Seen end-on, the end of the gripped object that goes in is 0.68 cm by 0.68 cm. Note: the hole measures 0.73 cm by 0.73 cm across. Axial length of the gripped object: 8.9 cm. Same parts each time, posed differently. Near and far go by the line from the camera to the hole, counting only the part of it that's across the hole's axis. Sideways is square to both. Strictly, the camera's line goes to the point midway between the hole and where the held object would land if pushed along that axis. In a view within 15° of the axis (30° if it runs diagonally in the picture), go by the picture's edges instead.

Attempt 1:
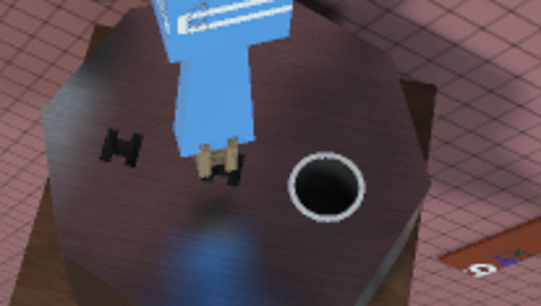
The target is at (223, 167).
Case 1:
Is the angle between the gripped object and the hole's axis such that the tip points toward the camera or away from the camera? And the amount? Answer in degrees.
0°
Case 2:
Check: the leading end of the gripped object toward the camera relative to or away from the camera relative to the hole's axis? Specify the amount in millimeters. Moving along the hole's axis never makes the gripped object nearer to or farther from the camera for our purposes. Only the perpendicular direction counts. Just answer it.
toward, 3.6 mm
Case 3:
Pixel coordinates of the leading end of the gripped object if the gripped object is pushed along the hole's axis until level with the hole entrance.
(212, 184)

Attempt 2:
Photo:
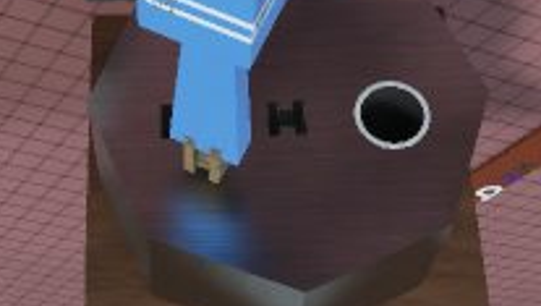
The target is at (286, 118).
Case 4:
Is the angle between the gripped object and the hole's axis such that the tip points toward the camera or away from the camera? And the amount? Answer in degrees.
0°
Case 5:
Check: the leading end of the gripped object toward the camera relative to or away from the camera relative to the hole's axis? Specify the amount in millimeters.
toward, 12.0 mm
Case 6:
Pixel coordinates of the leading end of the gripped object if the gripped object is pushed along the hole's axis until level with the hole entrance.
(209, 168)

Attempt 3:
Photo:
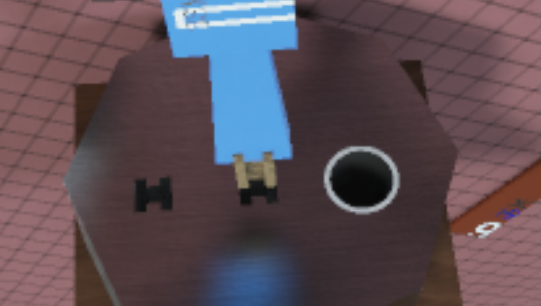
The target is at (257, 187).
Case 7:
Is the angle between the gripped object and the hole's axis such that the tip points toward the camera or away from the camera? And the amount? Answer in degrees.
toward, 1°
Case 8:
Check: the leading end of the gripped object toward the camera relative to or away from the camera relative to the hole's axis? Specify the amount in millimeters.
toward, 3.6 mm
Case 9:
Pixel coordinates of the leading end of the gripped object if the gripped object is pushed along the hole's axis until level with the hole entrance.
(257, 204)

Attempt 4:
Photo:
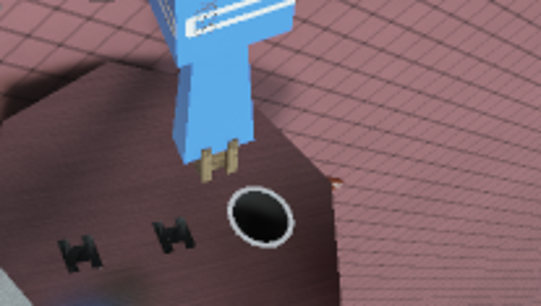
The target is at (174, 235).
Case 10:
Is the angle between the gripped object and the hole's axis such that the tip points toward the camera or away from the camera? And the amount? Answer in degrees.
away, 15°
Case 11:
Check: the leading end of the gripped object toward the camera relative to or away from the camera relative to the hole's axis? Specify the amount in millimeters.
away, 0.9 mm
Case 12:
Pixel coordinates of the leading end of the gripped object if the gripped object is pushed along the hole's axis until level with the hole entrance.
(171, 228)
